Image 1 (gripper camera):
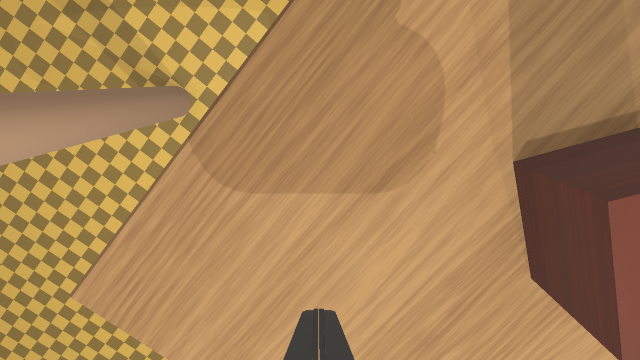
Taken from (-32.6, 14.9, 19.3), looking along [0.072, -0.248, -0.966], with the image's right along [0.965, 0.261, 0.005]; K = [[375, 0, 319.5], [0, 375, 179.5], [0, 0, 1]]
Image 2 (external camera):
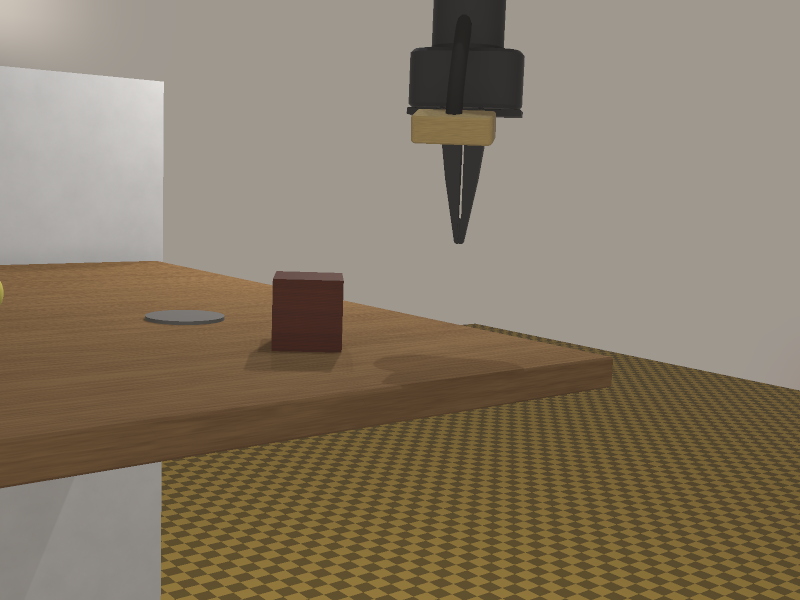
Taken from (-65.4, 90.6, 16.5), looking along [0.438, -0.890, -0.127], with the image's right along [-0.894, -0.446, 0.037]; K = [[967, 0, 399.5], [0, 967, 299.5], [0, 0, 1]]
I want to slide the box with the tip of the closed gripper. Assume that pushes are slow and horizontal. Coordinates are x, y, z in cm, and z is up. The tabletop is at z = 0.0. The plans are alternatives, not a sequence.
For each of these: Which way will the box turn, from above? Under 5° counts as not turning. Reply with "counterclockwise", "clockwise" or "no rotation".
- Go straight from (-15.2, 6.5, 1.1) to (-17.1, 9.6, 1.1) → clockwise
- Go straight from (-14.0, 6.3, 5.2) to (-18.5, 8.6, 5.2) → clockwise
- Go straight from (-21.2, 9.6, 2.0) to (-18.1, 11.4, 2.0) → no rotation
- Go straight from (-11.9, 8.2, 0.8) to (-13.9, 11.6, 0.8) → counterclockwise
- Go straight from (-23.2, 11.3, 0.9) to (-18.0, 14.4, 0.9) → clockwise
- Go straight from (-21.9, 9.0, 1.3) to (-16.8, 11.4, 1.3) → counterclockwise
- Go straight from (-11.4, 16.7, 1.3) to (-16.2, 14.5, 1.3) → counterclockwise
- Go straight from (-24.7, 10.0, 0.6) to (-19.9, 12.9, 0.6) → clockwise
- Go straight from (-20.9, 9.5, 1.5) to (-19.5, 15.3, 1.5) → clockwise
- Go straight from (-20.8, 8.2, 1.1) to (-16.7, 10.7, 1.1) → counterclockwise
